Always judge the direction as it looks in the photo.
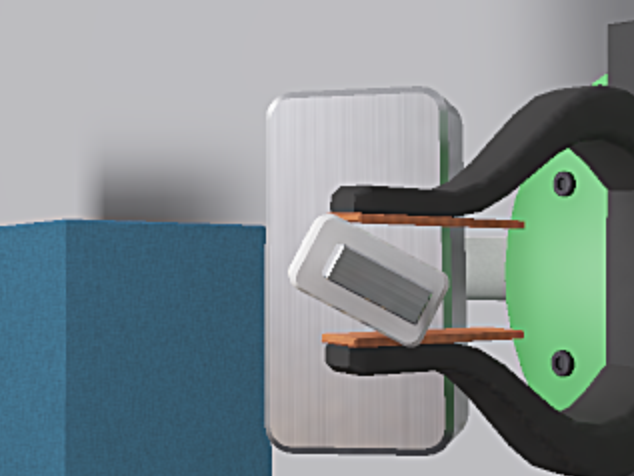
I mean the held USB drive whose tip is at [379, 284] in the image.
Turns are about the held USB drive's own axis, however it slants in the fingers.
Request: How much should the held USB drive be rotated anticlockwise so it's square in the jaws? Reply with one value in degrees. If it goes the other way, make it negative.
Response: 26
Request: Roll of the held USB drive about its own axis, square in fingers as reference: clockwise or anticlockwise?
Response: Clockwise
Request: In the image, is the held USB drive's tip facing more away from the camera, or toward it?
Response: Toward
